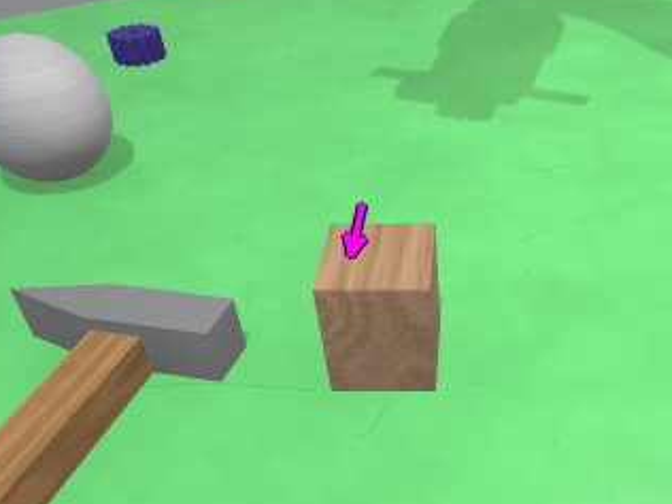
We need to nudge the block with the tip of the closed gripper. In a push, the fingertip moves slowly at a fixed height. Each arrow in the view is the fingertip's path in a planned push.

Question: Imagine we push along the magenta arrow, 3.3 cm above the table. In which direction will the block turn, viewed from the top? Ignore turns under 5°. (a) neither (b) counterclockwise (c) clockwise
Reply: b
